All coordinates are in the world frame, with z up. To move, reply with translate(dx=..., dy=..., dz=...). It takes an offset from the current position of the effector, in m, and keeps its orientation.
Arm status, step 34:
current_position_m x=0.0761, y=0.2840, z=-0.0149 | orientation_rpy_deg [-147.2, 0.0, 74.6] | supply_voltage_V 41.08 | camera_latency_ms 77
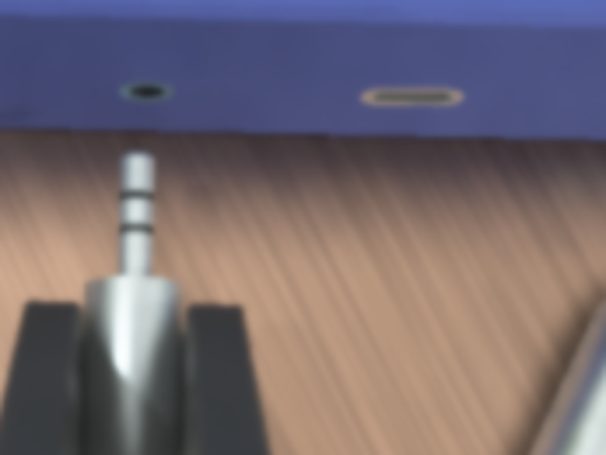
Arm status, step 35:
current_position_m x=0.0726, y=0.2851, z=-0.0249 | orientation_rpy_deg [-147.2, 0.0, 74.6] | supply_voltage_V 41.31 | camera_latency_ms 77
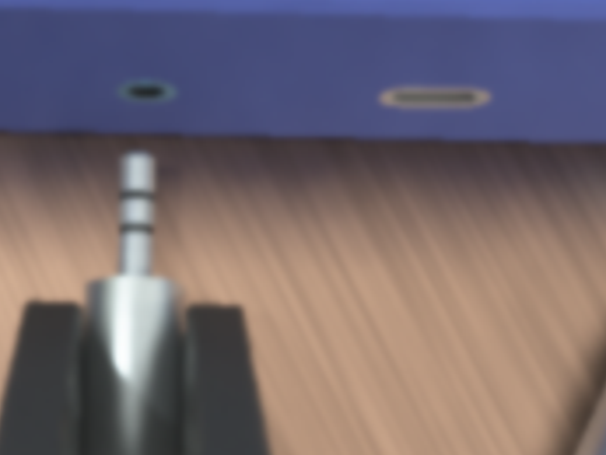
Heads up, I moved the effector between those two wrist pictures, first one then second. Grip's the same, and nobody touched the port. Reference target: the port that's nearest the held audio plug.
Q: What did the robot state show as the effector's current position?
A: x=0.0726, y=0.2851, z=-0.0249
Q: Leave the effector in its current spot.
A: translate(dx=0.0000, dy=0.0000, dz=0.0000)
